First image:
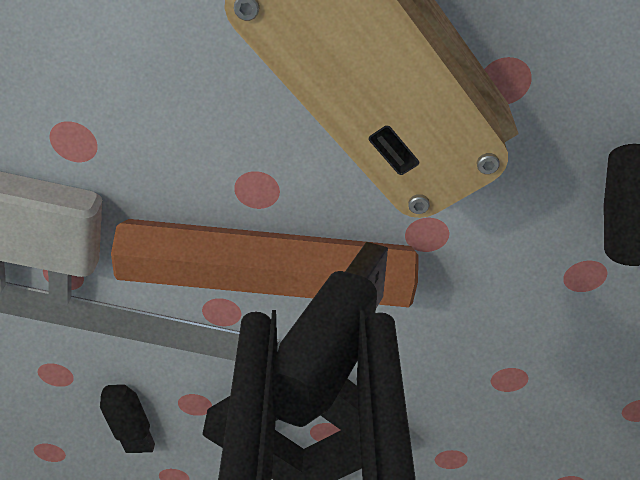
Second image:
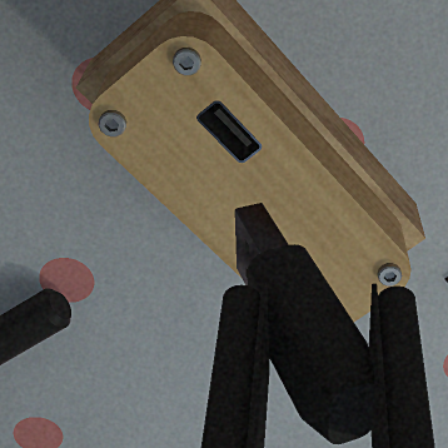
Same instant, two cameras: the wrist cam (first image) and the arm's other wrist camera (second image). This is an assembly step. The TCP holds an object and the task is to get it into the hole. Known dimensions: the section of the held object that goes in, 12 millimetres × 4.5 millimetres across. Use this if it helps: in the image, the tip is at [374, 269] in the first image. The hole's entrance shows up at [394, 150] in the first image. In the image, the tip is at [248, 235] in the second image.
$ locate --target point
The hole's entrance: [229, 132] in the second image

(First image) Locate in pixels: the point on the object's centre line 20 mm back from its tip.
[335, 330]

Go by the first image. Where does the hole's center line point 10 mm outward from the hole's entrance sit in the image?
[395, 174]

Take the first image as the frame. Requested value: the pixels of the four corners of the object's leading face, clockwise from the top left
[366, 240], [388, 246], [383, 297], [362, 291]

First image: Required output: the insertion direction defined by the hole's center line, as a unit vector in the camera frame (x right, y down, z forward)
[0.04, -0.63, 0.78]

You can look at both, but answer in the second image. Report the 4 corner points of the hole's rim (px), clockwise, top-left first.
[197, 117], [217, 101], [261, 146], [241, 162]

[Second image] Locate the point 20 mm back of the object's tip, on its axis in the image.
[297, 319]

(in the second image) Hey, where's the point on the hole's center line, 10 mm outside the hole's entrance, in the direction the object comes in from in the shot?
[226, 155]

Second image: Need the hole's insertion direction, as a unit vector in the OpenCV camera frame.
[-0.04, -0.49, 0.87]

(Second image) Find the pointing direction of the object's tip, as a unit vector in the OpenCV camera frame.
[-0.40, -0.54, 0.74]

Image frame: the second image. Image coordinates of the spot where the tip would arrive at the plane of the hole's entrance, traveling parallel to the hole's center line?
[255, 125]

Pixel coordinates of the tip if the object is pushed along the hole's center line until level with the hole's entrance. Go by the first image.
[371, 155]

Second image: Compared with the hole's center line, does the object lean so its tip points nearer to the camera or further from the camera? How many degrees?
4° nearer

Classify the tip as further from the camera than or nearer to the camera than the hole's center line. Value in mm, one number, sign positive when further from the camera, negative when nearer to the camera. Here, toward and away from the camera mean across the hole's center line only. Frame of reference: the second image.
-2

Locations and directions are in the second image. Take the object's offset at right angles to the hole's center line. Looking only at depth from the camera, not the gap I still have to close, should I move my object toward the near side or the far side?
Toward the far side.

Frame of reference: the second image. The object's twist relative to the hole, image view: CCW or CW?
CW

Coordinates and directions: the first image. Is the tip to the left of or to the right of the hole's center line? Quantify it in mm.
5 mm left

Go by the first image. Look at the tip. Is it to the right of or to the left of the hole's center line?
Left

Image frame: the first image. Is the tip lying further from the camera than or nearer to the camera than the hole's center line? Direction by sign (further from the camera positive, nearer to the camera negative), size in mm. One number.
1
